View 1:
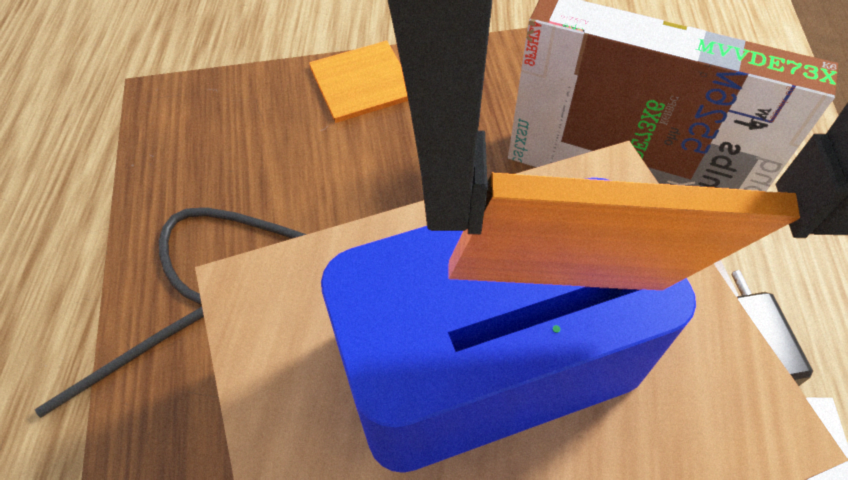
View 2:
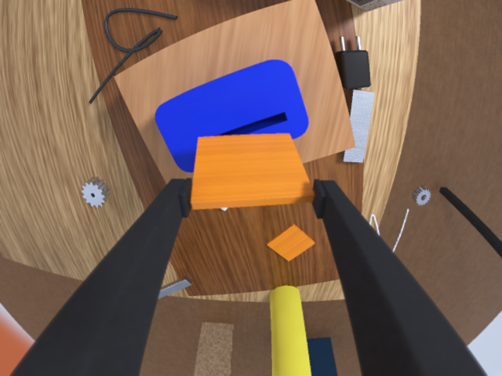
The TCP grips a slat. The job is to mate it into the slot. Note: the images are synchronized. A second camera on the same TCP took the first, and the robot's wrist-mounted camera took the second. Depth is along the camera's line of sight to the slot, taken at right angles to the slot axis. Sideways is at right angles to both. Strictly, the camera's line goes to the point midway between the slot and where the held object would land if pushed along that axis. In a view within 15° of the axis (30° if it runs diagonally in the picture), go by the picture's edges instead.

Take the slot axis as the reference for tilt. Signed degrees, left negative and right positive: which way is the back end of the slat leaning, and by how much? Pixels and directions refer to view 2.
+8°
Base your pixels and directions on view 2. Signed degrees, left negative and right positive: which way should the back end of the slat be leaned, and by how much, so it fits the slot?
-8°
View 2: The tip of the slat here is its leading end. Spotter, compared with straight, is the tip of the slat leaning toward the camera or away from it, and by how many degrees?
Toward the camera, 13°
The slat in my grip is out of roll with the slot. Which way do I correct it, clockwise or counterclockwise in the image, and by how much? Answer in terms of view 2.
Counterclockwise, by 20°.
